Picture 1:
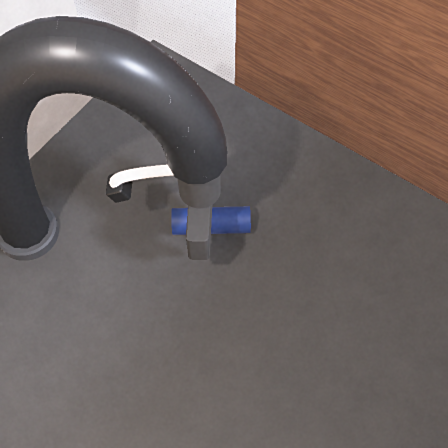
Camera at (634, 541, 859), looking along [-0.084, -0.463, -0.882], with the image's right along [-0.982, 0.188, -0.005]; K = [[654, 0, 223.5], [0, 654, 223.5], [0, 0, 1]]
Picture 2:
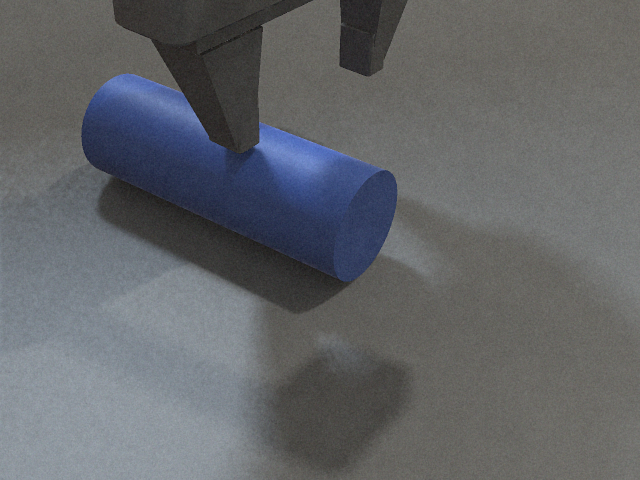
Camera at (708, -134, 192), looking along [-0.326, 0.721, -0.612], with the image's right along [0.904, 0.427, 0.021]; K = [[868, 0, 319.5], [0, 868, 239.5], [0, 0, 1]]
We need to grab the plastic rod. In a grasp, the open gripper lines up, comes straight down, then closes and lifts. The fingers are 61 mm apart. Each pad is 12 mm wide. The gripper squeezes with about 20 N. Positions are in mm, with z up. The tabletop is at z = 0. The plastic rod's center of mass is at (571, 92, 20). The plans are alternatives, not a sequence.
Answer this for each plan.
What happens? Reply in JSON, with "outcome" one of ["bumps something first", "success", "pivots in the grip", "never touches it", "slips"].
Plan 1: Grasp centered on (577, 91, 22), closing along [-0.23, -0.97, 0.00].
{"outcome": "success"}
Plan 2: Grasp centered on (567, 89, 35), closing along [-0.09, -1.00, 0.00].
{"outcome": "slips"}
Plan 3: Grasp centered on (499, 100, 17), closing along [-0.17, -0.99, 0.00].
{"outcome": "never touches it"}
